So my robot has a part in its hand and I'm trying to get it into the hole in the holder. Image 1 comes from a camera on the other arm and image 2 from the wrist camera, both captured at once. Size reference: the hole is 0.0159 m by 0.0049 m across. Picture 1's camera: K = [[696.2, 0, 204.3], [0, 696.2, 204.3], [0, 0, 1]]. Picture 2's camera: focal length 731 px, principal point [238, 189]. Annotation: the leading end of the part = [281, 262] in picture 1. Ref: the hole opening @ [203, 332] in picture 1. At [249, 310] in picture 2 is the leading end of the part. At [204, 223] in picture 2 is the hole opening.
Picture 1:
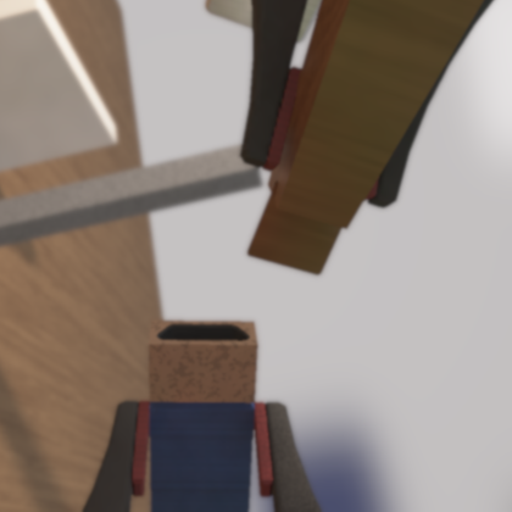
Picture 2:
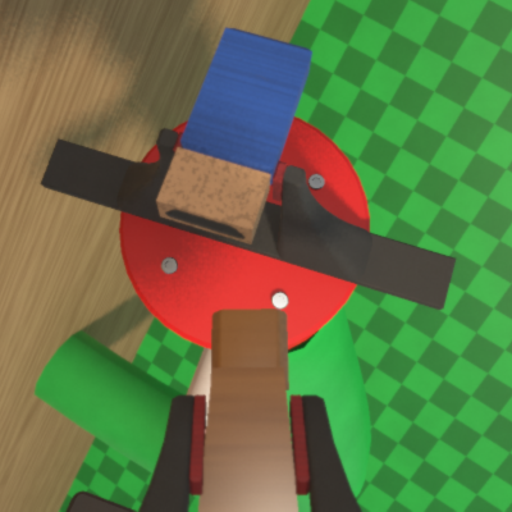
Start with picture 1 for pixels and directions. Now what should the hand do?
Tilt the part's rear end 18° left, pivoting on its tip. Turn it 4° clockwise, as seen from its rear end. Move the part 13 mm left and 2 mm closer to the camera. Then slide it straight in.
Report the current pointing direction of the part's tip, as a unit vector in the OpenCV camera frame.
[-0.33, 0.88, 0.35]
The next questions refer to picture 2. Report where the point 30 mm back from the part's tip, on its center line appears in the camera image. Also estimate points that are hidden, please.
[249, 485]
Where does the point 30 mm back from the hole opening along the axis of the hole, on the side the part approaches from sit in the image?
[150, 371]
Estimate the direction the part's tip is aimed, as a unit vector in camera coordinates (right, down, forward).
[0.00, -0.93, 0.38]
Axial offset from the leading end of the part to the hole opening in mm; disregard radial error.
14 mm
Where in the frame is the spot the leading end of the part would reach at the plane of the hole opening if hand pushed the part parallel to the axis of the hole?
[271, 242]
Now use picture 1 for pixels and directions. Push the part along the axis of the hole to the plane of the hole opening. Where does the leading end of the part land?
[277, 331]
